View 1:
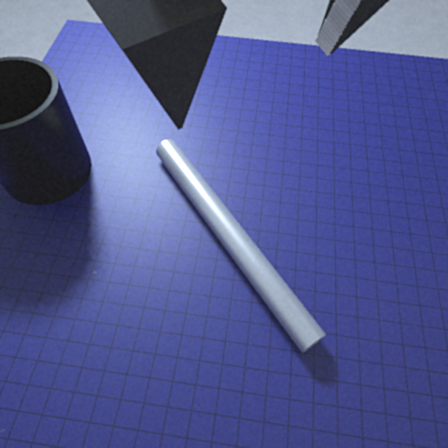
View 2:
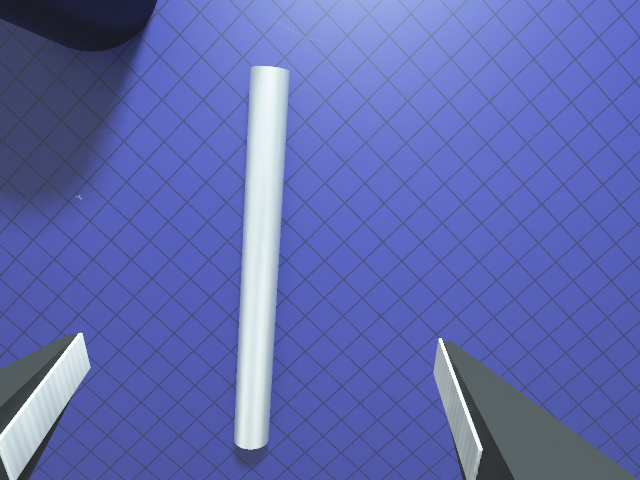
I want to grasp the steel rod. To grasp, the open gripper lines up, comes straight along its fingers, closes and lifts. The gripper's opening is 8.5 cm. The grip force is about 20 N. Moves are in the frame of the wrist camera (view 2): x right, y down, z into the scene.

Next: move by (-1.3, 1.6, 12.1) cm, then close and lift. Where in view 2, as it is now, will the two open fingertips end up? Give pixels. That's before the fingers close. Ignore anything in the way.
(180, 326) and (350, 329)

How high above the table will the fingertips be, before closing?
0.8 cm

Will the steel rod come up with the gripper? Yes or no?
Yes
